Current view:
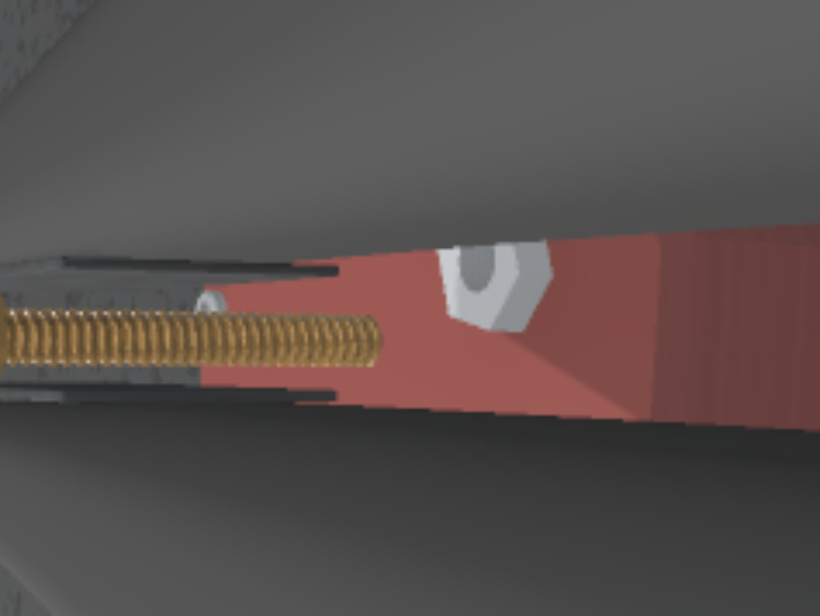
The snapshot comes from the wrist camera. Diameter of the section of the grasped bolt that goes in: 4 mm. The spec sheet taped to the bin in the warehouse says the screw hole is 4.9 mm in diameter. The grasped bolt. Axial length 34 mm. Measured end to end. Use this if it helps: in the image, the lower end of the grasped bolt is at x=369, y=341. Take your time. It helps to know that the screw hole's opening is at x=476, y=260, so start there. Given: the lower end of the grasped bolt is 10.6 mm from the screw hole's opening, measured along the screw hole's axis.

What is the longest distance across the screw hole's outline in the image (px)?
64
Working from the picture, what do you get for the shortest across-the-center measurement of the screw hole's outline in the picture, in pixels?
36
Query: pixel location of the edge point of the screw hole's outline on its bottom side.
x=476, y=292
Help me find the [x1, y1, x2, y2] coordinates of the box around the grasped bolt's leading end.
[355, 315, 383, 367]
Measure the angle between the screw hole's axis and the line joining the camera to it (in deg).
55
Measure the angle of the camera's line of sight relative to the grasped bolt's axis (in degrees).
58
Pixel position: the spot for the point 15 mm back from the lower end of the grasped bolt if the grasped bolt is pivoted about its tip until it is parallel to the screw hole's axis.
x=187, y=338
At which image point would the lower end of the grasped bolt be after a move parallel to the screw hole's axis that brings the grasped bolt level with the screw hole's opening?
x=485, y=343
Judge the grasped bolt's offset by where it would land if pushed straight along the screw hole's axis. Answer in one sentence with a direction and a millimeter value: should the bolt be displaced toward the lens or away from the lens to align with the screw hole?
It should be displaced 1.5 mm away from the lens.
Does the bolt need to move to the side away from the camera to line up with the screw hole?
Yes
